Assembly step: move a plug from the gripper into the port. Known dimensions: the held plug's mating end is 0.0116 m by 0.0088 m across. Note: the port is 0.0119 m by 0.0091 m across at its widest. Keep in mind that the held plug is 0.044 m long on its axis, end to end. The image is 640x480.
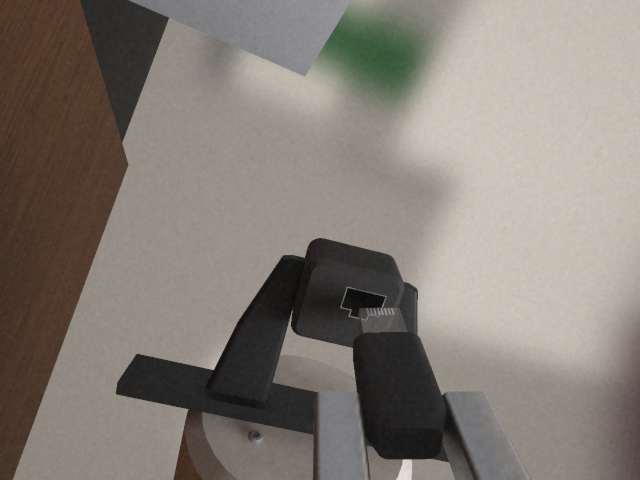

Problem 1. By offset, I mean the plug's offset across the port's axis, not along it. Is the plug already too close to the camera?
No
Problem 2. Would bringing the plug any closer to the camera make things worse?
No
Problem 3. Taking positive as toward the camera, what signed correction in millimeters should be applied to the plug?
+1.6 mm
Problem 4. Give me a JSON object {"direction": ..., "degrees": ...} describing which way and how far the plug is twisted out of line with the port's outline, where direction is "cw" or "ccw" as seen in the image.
{"direction": "ccw", "degrees": 15}
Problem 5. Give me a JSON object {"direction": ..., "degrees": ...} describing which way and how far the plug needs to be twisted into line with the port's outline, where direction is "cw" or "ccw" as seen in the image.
{"direction": "cw", "degrees": 15}
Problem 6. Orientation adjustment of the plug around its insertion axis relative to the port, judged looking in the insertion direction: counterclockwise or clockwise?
clockwise
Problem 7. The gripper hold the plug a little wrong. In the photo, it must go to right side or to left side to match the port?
Left side
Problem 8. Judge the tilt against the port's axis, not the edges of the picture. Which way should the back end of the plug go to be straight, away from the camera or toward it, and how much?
Toward the camera, 2 degrees.
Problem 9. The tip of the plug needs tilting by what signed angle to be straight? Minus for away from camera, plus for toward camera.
-2°
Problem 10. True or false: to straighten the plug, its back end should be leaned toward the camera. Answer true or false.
true
